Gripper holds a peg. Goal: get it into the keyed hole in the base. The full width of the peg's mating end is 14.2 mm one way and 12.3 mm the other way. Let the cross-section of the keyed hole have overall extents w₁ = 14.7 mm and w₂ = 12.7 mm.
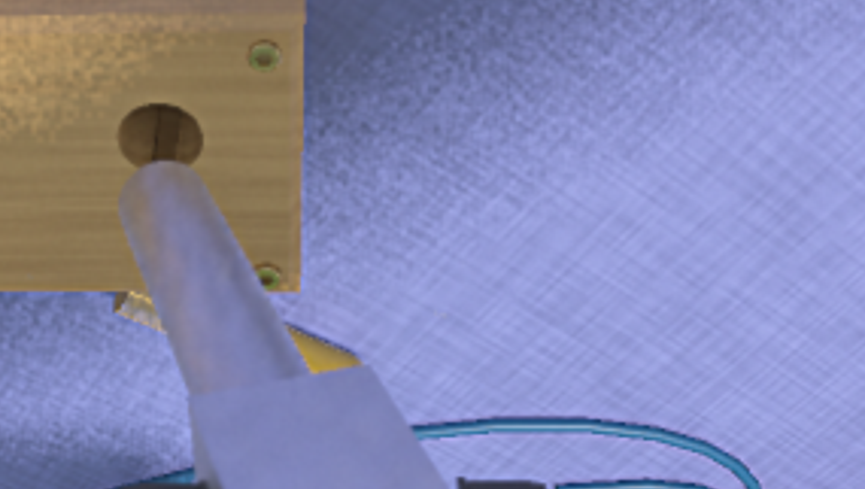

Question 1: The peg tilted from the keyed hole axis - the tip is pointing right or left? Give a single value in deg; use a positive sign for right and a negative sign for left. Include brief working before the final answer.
Tip at (163, 203)
50 mm back along its center line: (247, 380)
If it were straight, that would be at (128, 484)
The difference has a component of 101.8 px right
At about 9.43 px/mm, that's 101.8 / 9.43 = 10.8 mm
Its back end leans asin(10.8 / 50) = 12° that way, so its tip points left
Answer: -12
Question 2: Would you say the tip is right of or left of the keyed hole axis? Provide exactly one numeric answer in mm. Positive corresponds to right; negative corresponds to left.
1.7
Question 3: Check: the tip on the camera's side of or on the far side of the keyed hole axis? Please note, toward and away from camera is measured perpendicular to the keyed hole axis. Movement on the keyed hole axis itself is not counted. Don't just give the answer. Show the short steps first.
Tip at (163, 203), keyed hole at (160, 139)
Gap along the axis ≈ 20.3 mm
Pushed straight in, it lands at (174, 119)
Its miss has a component of 21.1 px towards the camera
Scale that way ≈ 5.62 px/mm
Offset = 21.1 / 5.62 = 3.8 mm
Answer: Camera's side
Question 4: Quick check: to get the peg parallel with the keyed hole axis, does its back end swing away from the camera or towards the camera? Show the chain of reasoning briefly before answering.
Tip at (163, 203)
50 mm back along its center line: (247, 380)
If it were straight, that would be at (128, 484)
The difference has a component of 94.7 px towards the camera
At about 6.51 px/mm, that's 94.7 / 6.51 = 14.5 mm
Its back end leans asin(14.5 / 50) = 17° that way, so its tip points away from the camera
Answer: Away
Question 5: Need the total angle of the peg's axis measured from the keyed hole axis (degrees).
21°
